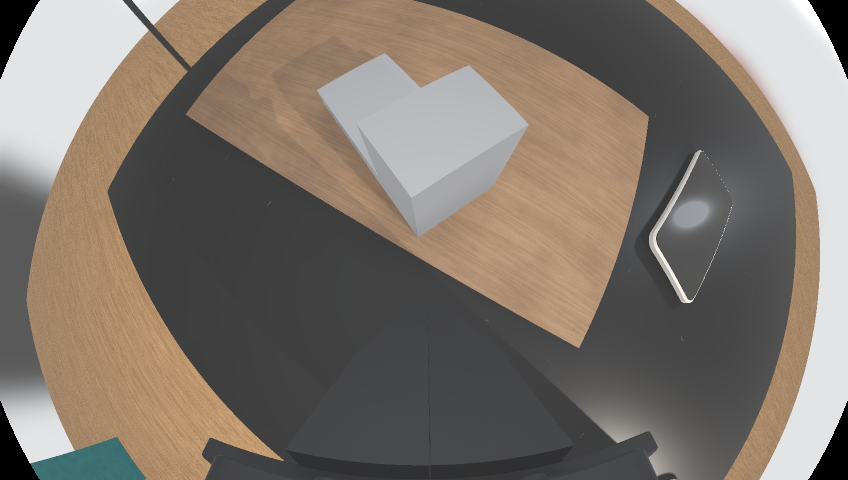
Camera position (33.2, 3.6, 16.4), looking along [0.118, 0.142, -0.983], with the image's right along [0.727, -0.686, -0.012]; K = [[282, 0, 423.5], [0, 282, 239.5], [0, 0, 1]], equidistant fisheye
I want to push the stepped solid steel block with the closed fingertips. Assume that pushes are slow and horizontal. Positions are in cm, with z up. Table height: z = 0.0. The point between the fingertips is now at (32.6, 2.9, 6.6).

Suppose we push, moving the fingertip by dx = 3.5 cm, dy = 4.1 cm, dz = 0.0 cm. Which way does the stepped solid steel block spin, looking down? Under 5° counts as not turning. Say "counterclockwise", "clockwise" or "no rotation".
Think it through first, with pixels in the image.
The push goes from (427, 317) to (419, 171).
In the image, it goes mostly up.
The center of mass is at (416, 140). Projected to the push's height, it's at (413, 94).
The push's line passes through the center of mass.
Pushing up, through the center of mass, slides it with almost no turn.
Answer: no rotation

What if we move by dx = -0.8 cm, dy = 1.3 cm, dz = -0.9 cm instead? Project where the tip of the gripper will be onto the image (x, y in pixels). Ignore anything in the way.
(389, 304)

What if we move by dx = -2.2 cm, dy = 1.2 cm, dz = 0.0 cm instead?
(359, 334)
